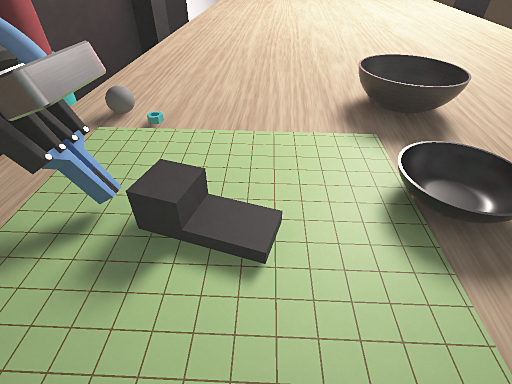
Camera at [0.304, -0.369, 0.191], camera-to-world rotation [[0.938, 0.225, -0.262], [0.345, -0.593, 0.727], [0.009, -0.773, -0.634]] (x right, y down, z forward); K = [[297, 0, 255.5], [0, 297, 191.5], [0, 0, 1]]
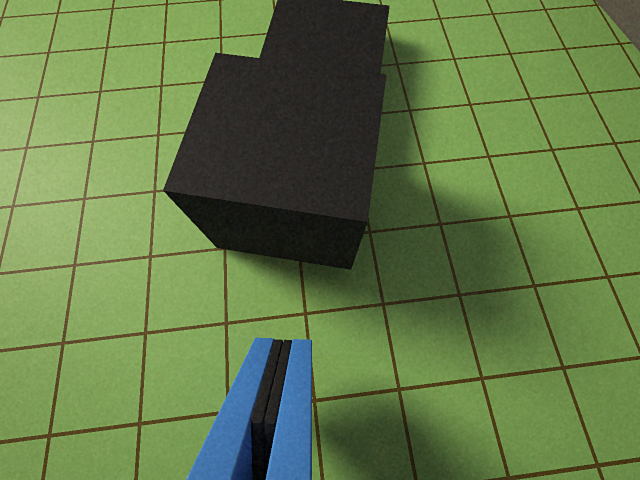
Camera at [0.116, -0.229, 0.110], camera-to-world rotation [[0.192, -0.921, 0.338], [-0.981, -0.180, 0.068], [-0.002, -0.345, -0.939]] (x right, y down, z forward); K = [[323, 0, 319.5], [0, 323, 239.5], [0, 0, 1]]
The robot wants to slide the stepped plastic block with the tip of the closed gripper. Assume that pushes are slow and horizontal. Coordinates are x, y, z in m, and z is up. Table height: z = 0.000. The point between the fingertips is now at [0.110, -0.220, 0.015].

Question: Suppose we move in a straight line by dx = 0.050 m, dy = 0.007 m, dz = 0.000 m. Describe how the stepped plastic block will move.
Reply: It slides along with almost no turn.
